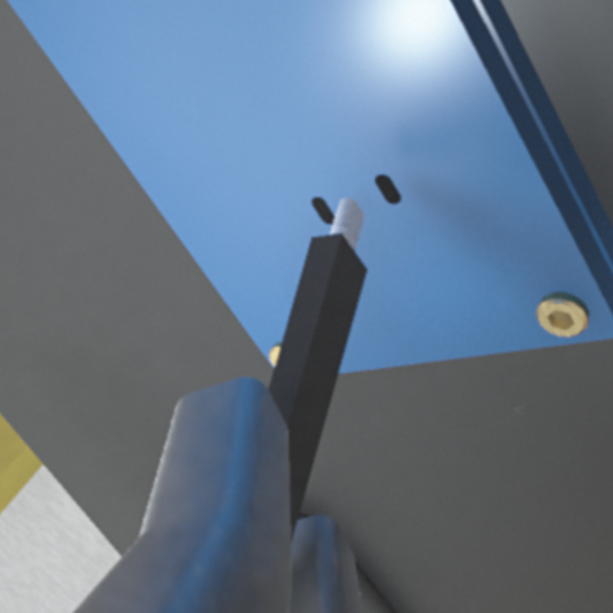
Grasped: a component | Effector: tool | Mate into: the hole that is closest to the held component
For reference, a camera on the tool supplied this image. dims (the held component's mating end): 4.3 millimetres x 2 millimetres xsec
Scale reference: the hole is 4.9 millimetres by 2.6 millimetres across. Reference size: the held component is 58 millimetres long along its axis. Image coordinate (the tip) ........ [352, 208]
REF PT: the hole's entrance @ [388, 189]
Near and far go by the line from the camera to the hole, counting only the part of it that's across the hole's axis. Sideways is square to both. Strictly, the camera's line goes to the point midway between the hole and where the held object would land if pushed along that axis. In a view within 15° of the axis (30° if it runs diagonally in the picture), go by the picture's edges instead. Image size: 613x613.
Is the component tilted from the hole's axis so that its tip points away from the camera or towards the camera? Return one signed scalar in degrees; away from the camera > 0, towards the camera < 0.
-9

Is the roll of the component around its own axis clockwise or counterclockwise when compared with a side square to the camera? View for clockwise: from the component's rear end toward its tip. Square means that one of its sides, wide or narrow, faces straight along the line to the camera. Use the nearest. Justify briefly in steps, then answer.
Across its tip, its midline runs from [345, 209] to [359, 207]
Square to the camera, that would run from [344, 206] to [360, 210]
So it's rolled about 36° counterclockwise
=> Counterclockwise

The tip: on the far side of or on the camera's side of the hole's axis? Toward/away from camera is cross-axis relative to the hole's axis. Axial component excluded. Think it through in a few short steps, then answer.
Tip at [352, 208], hole at [388, 189]
Gap along the axis ≈ 8.5 mm
Pushed straight in, it lands at [377, 173]
Its miss has a component of 7.7 px towards the camera
Scale that way ≈ 5.99 px/mm
Offset = 7.7 / 5.99 = 1.3 mm
=> Camera's side

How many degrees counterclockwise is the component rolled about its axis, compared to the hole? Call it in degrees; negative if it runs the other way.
-12

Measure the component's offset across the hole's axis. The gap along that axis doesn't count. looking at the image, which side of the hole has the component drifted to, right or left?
left

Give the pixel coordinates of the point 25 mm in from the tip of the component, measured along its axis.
[301, 388]

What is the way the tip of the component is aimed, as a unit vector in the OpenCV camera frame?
[0.28, -0.80, 0.54]

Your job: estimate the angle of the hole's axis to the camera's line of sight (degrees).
39 degrees

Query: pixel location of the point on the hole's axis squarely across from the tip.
[363, 225]
